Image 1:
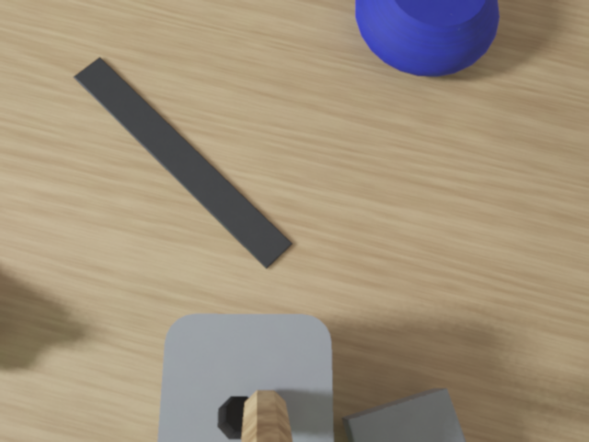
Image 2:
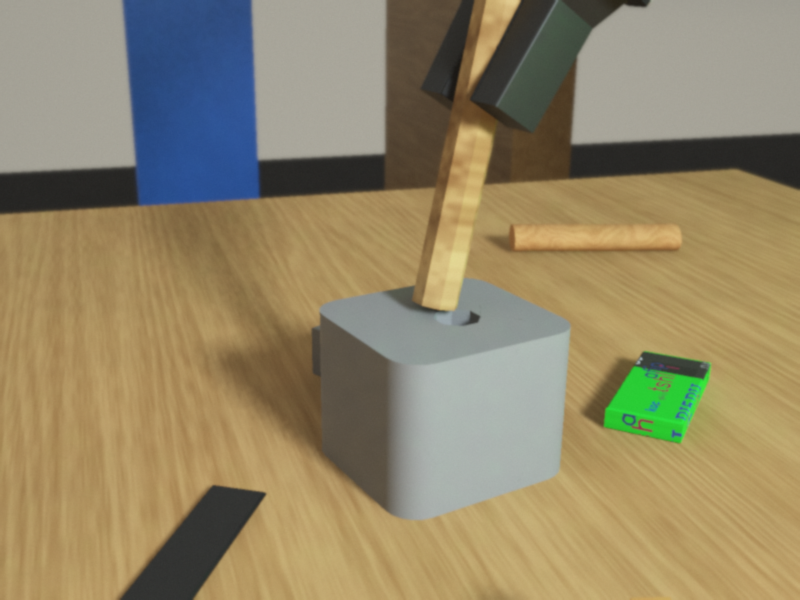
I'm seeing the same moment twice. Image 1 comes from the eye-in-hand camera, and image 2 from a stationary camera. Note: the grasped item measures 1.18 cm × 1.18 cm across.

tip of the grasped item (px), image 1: [265, 410]
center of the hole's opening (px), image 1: [238, 417]
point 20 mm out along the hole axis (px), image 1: [233, 421]
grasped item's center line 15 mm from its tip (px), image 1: [265, 426]
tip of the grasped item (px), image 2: [434, 304]
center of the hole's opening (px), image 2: [456, 317]
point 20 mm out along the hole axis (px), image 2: [459, 245]
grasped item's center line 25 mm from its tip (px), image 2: [453, 213]
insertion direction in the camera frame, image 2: [-0.01, 0.94, 0.34]
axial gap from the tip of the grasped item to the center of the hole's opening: 1.6 mm
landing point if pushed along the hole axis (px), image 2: [434, 309]
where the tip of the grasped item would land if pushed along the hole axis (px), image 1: [265, 410]
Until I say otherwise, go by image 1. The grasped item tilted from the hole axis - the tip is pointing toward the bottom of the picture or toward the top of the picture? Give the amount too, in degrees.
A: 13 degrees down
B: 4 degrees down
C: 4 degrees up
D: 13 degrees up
D
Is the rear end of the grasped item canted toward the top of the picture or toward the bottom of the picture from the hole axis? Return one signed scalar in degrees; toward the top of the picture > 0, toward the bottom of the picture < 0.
-13
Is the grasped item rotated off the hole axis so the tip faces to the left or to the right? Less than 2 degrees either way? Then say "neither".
neither
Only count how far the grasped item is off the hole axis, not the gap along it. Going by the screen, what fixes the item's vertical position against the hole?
Bring it lower
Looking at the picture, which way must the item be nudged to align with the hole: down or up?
Down
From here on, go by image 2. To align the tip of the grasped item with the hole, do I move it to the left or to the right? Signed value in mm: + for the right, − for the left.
6.1
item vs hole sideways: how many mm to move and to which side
6.1 mm, right
